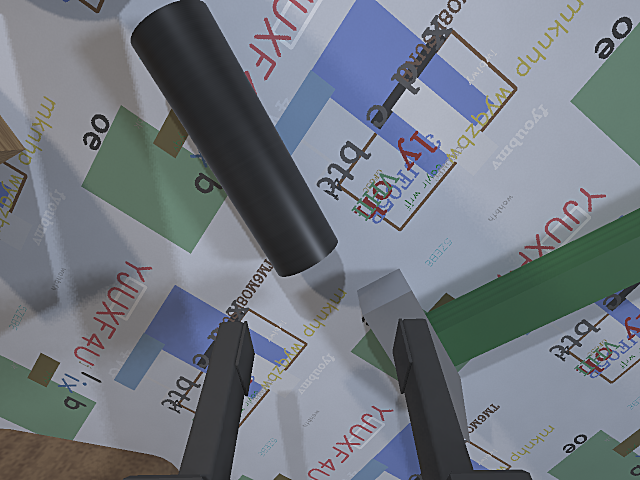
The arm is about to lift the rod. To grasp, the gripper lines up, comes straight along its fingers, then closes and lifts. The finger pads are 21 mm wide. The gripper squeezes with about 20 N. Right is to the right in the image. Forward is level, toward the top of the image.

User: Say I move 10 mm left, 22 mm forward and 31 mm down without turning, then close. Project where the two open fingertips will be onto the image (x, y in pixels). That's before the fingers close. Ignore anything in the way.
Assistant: (239, 255) and (362, 253)

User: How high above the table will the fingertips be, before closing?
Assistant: 24 mm

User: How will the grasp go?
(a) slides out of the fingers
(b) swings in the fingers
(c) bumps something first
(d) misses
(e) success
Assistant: a

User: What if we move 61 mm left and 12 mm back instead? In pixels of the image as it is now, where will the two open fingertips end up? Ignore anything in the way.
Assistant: (101, 364) and (240, 361)

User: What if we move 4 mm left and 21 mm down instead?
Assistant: (251, 309) and (375, 307)

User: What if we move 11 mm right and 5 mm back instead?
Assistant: (279, 348) and (422, 346)
